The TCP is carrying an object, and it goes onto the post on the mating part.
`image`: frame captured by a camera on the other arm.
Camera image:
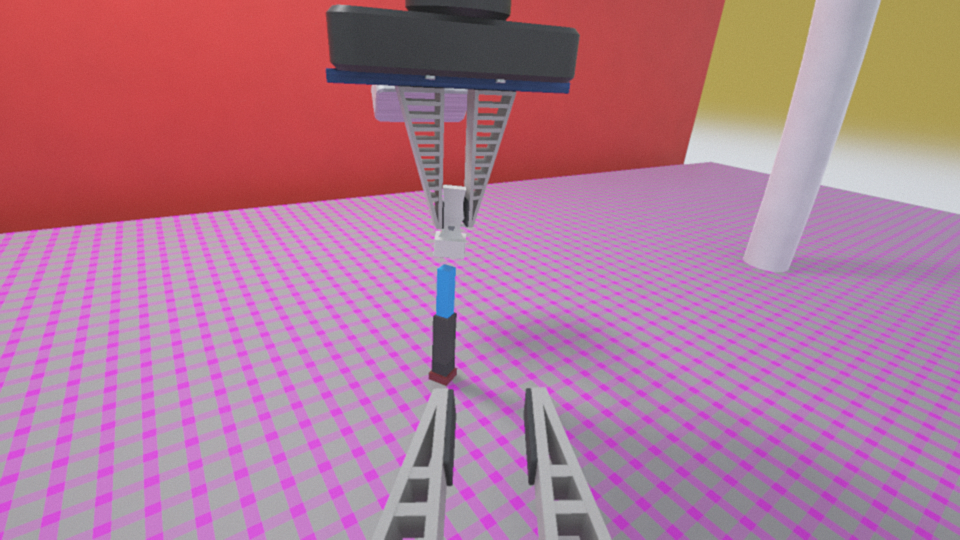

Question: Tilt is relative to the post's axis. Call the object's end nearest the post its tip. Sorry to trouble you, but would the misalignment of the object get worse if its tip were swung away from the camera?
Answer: No
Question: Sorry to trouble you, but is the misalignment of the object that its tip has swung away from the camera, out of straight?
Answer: No
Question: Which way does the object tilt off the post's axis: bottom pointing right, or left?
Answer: left
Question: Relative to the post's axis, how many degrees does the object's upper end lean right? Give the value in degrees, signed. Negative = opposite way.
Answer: 2
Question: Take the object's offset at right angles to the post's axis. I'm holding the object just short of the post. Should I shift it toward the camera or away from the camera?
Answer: I should shift it toward the camera.
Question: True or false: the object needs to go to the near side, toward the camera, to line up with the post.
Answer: True
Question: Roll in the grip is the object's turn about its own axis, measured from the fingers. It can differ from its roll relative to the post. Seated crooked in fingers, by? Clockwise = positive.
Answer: +16°
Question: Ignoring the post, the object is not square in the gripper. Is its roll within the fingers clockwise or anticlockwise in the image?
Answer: Clockwise
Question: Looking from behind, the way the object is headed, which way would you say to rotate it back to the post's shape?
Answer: Clockwise.
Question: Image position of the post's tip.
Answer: (446, 267)
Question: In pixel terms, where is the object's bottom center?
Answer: (449, 253)
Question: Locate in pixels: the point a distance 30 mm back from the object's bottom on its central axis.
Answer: (453, 203)
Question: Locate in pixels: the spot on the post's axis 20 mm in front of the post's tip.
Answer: (447, 236)
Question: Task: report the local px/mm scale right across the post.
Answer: 1.7
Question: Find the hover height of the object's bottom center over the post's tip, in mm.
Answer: 8.6 mm
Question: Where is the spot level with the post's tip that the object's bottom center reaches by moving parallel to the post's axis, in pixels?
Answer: (448, 266)
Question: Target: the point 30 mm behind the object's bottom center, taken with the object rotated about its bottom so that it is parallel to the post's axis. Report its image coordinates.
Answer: (451, 204)
